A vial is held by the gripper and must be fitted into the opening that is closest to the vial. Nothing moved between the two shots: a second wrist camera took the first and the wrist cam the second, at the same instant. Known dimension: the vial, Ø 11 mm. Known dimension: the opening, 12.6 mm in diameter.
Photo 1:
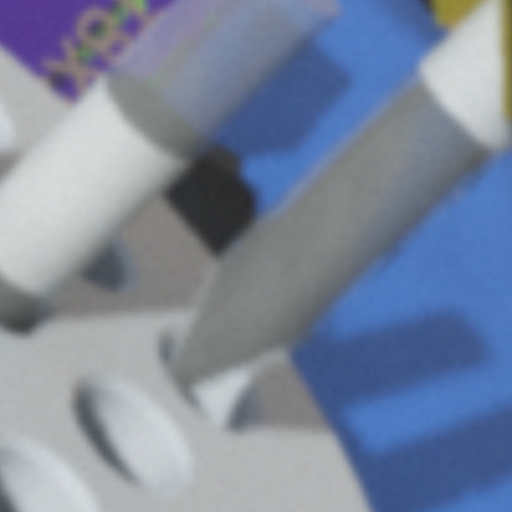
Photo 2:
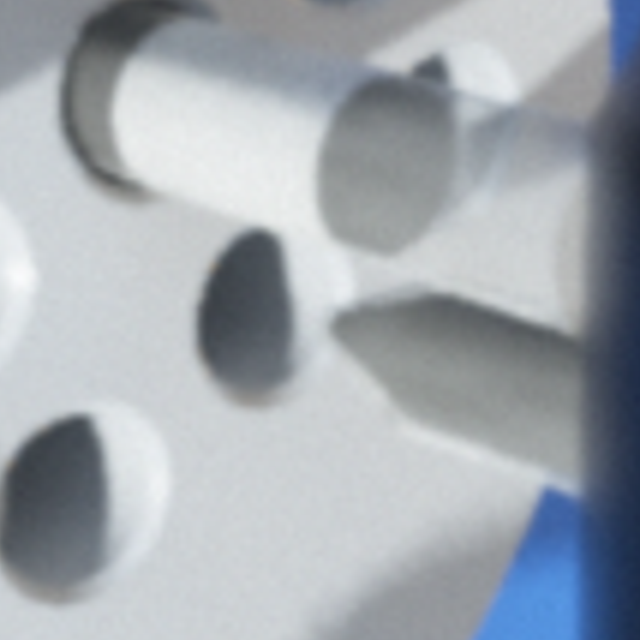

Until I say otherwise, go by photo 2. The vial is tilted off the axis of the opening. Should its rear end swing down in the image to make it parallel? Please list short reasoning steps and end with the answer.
Tip at (333, 324)
20 mm back along its center line: (549, 392)
If it were straight, that would be at (540, 403)
The difference has a component of 12.7 px up in the image
At about 15.77 px/mm, that's 12.7 / 15.77 = 0.8 mm
Its rear end leans asin(0.8 / 20) = 2° that way, so its tip points down in the image
Final answer: Yes

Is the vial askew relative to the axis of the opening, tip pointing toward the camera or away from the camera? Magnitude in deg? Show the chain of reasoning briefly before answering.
If it were straight, the vial would be seen about 44° from end-on
It's seen about 46° from end-on
Its rear end leans 46 - 44 = 2° away from the camera, so its tip points toward the camera
Final answer: 2° toward

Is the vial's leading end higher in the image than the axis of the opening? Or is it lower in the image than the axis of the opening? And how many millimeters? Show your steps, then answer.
Tip at (333, 324), opening at (275, 312)
Gap along the axis ≈ 6.3 mm
Pushed straight in, it lands at (274, 301)
Its miss has a component of 9.4 px up in the image
Scale that way ≈ 14.14 px/mm
Offset = 9.4 / 14.14 = 0.7 mm
Final answer: 0.7 mm higher

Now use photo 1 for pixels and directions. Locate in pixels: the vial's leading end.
(174, 383)

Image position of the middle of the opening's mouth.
(133, 433)

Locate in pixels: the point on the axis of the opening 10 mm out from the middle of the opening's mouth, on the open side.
(204, 364)

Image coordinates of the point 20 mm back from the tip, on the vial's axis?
(324, 240)

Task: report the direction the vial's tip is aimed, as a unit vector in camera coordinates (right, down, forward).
[-0.72, 0.67, 0.19]

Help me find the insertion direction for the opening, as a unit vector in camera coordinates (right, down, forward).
[-0.71, 0.66, 0.23]

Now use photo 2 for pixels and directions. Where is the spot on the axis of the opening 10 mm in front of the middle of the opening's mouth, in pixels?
(369, 348)

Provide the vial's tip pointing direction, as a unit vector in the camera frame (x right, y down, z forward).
[-0.76, -0.26, 0.60]

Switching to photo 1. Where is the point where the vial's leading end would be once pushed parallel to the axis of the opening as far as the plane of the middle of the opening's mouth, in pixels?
(129, 426)
